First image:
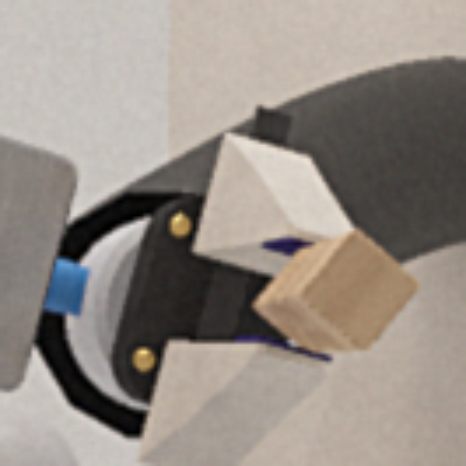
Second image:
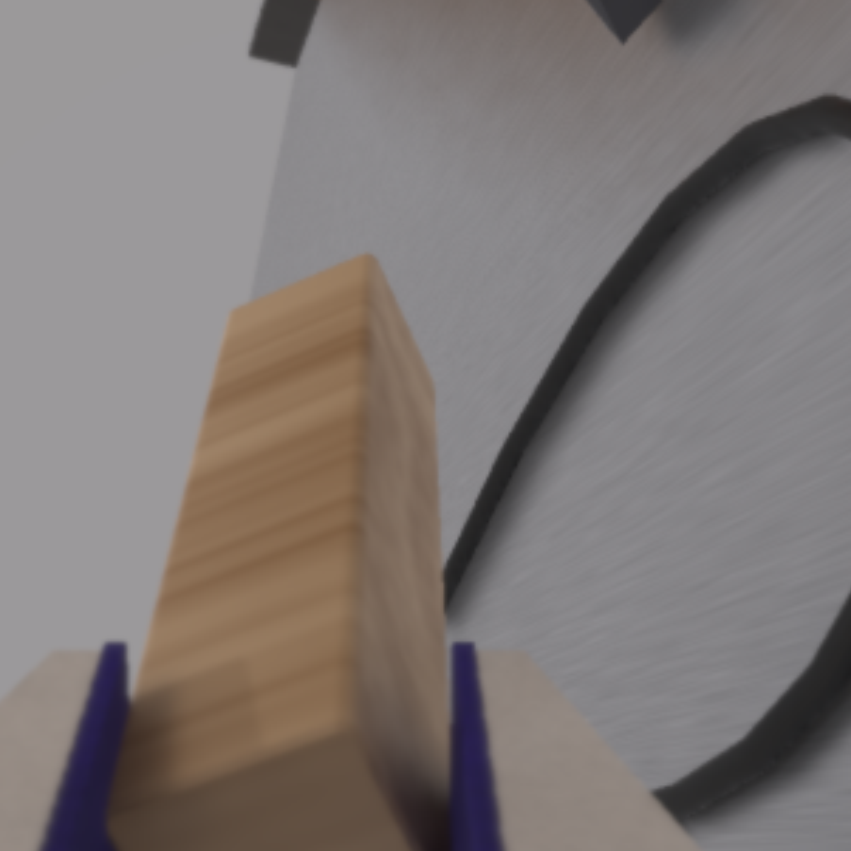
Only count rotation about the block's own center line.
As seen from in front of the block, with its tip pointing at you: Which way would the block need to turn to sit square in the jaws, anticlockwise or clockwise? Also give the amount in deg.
Anticlockwise, 24 degrees

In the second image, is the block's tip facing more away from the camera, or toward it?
Away
